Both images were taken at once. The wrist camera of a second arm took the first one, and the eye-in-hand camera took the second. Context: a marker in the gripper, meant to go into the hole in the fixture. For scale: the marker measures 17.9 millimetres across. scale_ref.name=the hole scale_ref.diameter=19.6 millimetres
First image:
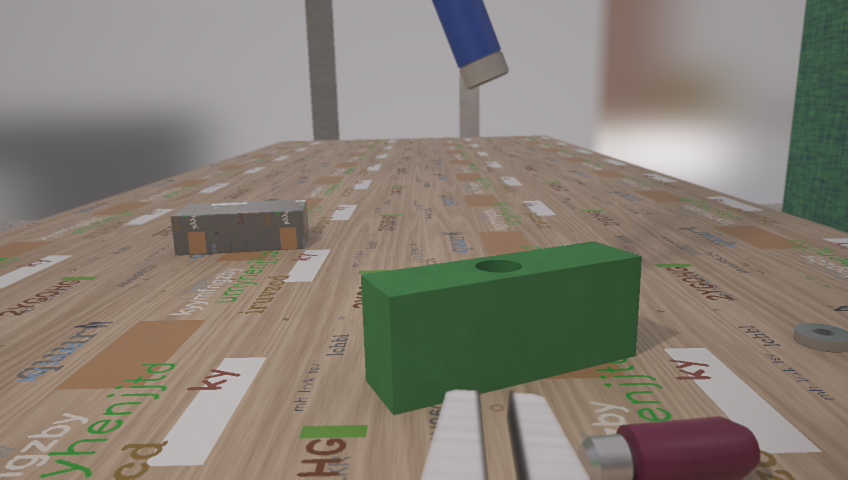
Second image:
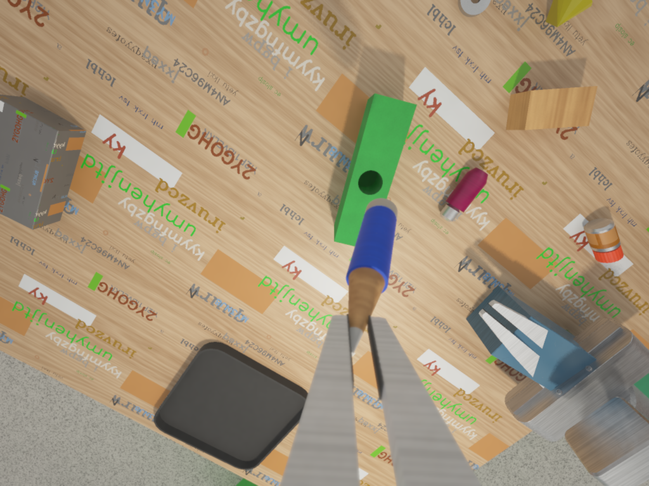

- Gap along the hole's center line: 74.9 mm
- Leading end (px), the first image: (488, 81)
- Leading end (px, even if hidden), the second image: (381, 211)
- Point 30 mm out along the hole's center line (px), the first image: (498, 195)
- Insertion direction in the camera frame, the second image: [0.03, -0.34, 0.94]
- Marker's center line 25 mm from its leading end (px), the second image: (376, 236)
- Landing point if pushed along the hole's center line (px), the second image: (367, 187)
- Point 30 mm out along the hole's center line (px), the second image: (375, 189)
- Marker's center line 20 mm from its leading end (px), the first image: (469, 32)
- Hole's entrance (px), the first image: (498, 265)
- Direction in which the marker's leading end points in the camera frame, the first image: [0.39, 0.90, 0.21]

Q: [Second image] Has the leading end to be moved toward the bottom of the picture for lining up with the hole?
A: No

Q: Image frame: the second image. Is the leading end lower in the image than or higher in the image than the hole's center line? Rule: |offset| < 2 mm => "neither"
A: Lower

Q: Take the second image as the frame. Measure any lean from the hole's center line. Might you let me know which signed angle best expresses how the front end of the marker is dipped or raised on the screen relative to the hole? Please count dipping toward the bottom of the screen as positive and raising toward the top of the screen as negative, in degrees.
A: -17°
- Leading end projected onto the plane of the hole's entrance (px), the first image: (488, 266)
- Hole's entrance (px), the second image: (370, 182)
